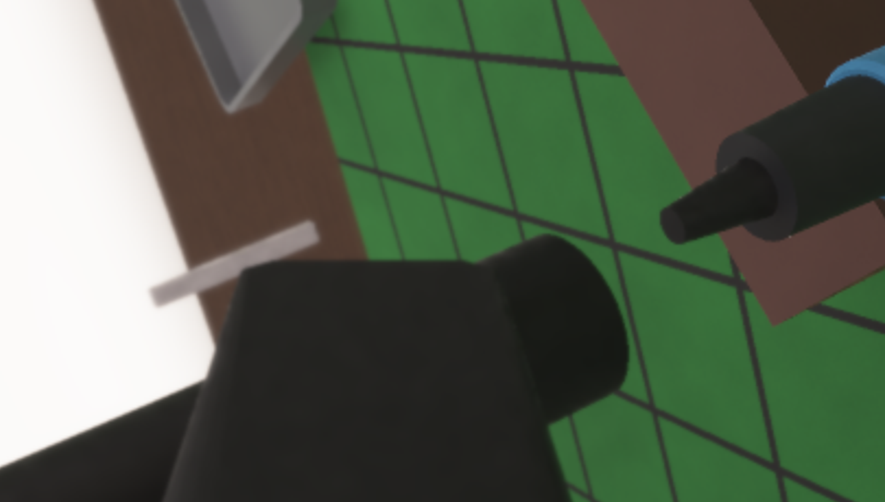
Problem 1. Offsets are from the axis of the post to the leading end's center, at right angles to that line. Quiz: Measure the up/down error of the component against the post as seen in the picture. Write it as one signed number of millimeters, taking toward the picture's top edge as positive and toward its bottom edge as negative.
-2.9 mm
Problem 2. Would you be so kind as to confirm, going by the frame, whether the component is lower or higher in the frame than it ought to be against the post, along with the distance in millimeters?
Lower, 2.9 mm
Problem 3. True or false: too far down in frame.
True
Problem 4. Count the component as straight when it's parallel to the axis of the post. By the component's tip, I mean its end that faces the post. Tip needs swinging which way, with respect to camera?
Toward the camera.
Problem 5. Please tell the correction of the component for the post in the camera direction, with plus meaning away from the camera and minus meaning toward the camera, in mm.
-1.4 mm
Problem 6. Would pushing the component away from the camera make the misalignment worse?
Yes
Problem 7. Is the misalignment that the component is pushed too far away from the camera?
Yes
